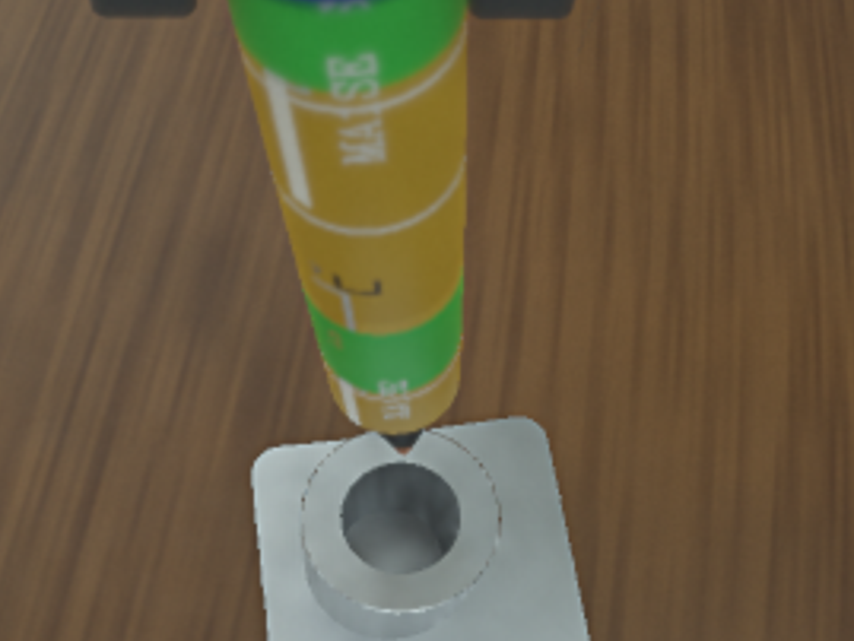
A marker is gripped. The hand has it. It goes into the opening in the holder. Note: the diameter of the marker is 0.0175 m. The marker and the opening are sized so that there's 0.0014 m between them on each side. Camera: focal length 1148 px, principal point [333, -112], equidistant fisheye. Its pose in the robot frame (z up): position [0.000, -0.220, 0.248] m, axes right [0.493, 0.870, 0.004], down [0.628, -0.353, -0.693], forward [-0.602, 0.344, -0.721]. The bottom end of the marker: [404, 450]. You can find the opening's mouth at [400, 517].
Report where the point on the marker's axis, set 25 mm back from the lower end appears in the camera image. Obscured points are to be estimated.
[398, 404]

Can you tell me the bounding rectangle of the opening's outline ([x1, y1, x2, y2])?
[340, 462, 460, 574]

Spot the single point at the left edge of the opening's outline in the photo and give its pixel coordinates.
[340, 518]

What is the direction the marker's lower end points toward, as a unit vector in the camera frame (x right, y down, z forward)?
[0.09, 0.69, 0.72]

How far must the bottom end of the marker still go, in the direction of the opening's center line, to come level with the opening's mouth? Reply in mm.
Unclear from nearly end-on: about 7 to 28 mm. A look from the side would help.

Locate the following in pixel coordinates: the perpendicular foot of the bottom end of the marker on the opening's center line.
[404, 504]

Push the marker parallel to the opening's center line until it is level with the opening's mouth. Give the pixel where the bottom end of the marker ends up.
[400, 466]

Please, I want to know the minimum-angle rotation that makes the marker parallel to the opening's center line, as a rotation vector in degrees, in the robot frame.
[-4, 3, 0]

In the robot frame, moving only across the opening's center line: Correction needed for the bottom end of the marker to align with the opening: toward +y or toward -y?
-y

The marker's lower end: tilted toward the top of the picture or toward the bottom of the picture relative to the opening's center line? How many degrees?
0°

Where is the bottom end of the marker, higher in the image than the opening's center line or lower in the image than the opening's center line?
Higher

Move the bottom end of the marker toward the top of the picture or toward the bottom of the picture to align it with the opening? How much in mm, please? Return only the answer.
9.4 mm down

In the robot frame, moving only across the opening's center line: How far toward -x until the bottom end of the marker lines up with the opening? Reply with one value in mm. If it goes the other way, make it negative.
-8.1

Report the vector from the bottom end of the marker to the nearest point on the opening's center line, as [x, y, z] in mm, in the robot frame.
[8.1, -4.8, 0.0]
